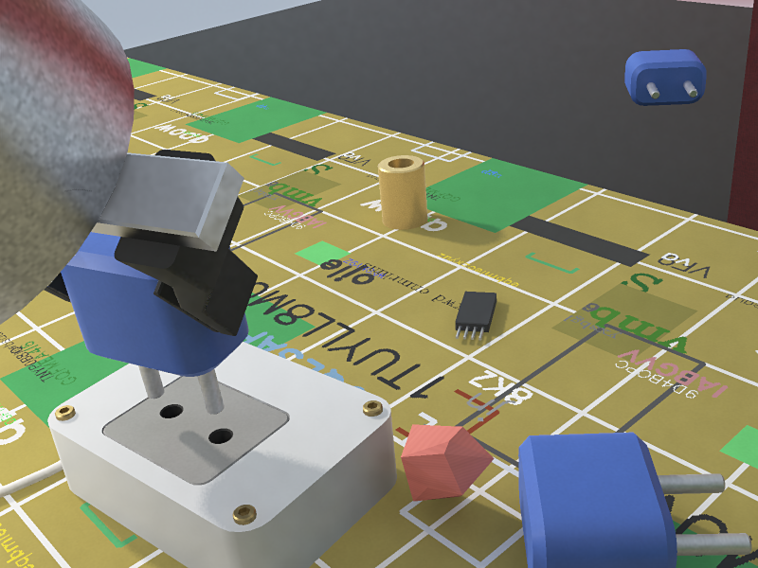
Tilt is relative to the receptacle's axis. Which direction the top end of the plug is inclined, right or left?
It is inclined to the left.
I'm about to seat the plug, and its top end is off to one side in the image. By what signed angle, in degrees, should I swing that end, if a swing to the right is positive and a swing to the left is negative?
2°
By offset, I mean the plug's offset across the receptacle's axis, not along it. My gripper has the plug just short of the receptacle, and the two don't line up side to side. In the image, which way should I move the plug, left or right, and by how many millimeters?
Right, 1 mm
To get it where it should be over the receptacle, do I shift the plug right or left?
right
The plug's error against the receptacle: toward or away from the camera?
Toward
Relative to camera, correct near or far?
Far
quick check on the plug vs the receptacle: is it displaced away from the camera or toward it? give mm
toward the camera, 1 mm
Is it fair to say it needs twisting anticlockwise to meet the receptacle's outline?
No
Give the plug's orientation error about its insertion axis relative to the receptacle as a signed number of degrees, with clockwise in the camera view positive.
-11°
